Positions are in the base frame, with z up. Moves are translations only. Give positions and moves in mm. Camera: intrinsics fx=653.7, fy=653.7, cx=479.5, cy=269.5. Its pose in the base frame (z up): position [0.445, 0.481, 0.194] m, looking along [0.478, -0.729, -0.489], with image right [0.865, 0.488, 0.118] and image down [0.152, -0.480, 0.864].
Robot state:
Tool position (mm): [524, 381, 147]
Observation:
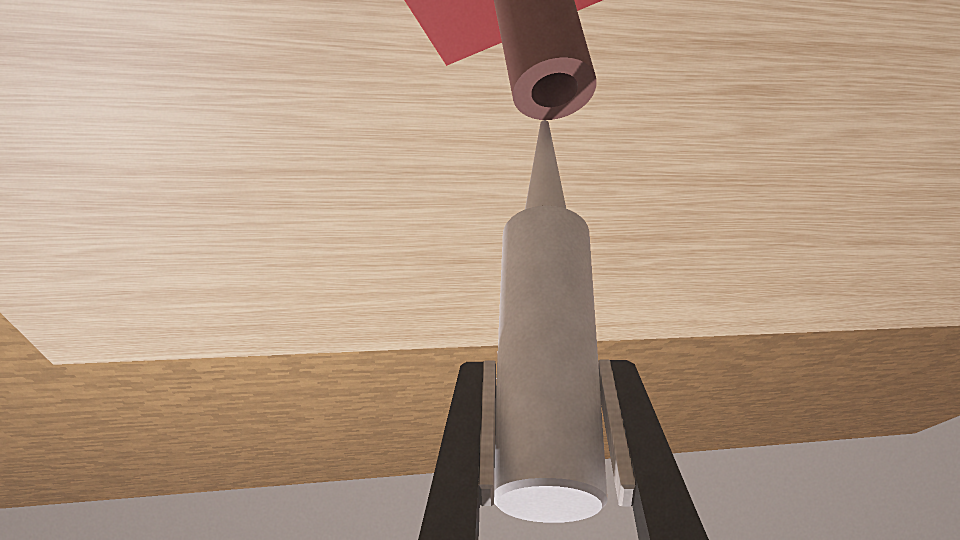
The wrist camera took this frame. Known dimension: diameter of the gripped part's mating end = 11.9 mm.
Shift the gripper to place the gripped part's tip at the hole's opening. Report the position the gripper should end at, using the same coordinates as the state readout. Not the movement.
[520, 392, 147]
